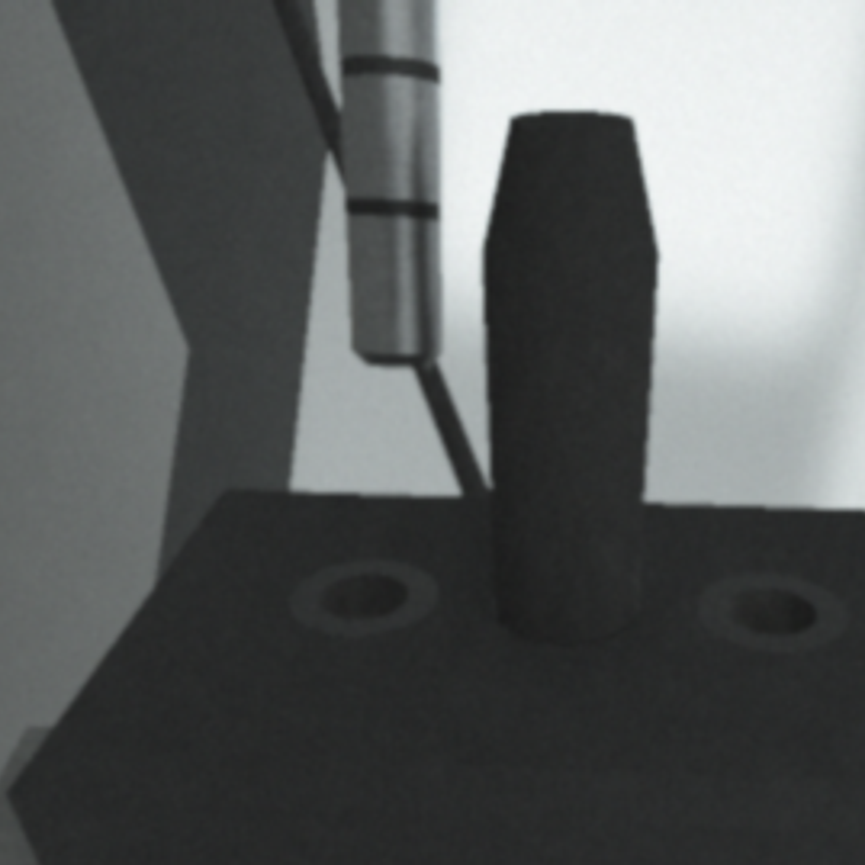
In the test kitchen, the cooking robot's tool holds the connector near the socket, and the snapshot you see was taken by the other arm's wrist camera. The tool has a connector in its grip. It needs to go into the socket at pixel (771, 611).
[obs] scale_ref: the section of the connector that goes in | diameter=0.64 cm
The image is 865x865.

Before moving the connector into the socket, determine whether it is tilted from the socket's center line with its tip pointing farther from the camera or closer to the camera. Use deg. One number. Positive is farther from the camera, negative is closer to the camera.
-15
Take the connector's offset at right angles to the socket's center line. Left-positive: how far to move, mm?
-27.9 mm
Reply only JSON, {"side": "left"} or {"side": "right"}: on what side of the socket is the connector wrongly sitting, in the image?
{"side": "left"}
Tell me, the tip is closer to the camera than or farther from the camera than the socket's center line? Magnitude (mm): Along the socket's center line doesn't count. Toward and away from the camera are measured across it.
farther, 3.8 mm
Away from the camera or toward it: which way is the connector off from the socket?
away
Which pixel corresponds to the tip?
(397, 365)
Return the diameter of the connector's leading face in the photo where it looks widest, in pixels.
64 px
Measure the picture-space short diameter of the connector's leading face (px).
5 px
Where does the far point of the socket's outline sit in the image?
(766, 588)
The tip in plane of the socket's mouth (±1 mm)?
no
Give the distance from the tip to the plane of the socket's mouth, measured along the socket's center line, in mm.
16.8 mm
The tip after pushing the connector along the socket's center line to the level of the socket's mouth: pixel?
(418, 578)
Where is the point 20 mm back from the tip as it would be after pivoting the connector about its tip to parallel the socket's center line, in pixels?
(363, 8)
